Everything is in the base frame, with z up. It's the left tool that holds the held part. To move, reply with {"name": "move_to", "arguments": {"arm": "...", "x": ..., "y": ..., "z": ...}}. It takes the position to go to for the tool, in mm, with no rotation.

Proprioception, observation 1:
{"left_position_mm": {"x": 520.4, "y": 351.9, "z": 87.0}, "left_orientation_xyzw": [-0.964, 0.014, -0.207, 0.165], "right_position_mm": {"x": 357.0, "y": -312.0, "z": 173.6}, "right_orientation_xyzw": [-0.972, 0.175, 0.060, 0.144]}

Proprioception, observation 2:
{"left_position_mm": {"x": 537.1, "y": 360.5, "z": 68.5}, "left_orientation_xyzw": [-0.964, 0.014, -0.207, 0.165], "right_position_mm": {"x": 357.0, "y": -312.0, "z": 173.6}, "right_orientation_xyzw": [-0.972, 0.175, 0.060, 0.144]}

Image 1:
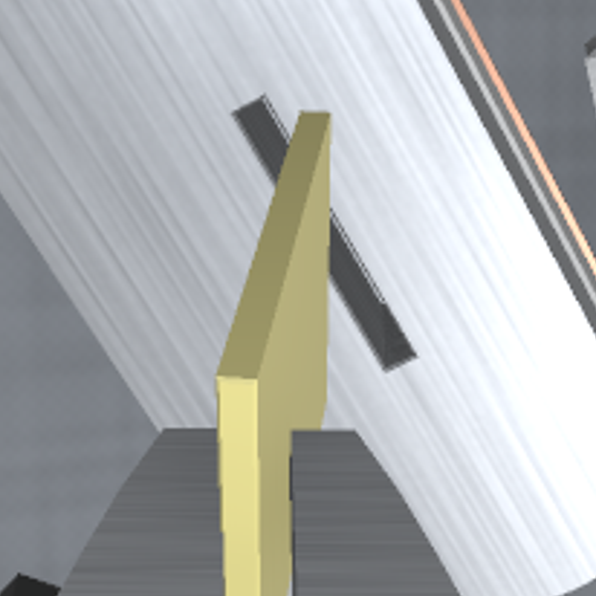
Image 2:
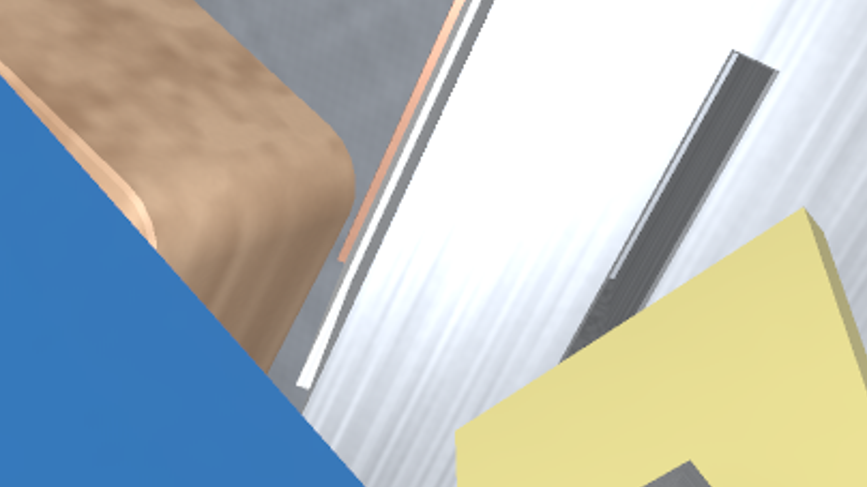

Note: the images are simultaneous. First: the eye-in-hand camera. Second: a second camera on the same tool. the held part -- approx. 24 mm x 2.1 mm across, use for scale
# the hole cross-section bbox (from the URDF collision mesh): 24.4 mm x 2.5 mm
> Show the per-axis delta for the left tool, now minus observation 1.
{"x": 16.7, "y": 8.6, "z": -18.5}

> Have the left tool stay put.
{"name": "move_to", "arguments": {"arm": "left", "x": 537.1, "y": 360.5, "z": 68.5}}
